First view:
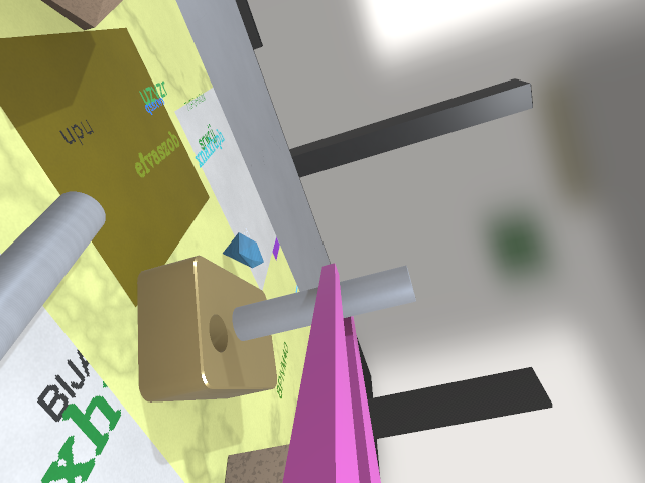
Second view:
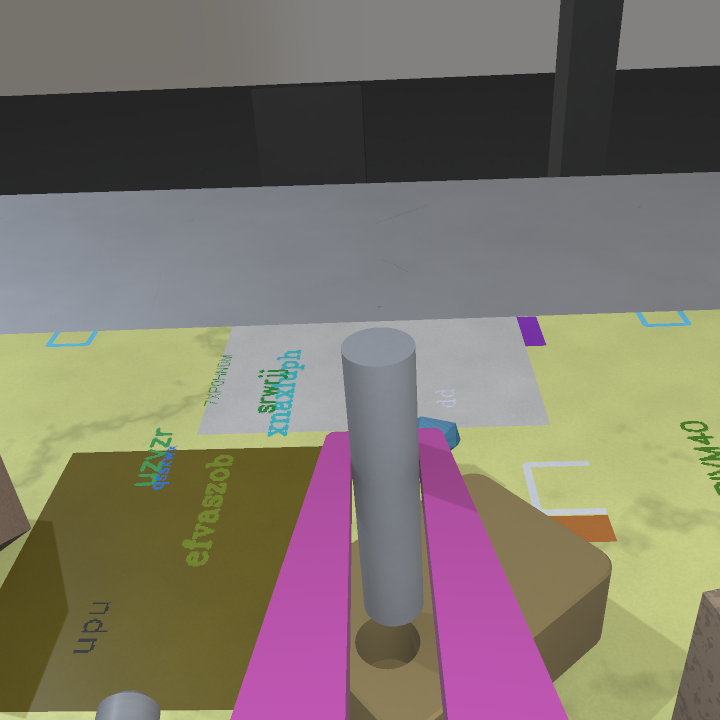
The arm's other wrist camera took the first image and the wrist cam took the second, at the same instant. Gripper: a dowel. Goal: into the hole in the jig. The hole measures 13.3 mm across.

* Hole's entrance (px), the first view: x=218, y=333
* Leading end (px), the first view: x=240, y=324
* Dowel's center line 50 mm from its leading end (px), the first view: x=378, y=291
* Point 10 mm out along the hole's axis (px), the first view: x=245, y=326
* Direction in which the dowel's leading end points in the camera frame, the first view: [-0.95, 0.26, 0.20]
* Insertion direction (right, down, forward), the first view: [-0.95, 0.26, 0.17]
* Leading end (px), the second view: x=393, y=601
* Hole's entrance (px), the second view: x=387, y=641
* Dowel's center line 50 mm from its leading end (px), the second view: x=381, y=401
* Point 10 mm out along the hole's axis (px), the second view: x=386, y=607
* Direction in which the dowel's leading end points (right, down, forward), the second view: [0.07, 0.85, 0.53]
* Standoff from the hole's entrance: 6.6 mm
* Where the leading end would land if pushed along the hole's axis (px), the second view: x=394, y=624
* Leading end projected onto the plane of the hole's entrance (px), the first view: x=223, y=328
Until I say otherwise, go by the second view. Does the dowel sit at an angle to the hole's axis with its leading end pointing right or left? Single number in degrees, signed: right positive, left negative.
1
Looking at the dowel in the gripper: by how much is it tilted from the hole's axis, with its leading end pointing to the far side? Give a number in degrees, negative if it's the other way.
1
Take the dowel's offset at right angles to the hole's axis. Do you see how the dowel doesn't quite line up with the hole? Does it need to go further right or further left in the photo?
It needs to go further left.
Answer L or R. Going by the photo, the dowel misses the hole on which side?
R
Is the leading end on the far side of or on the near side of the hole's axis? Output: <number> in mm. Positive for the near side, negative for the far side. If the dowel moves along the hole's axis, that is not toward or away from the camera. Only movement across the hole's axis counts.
-4.2
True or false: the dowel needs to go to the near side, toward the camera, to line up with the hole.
True
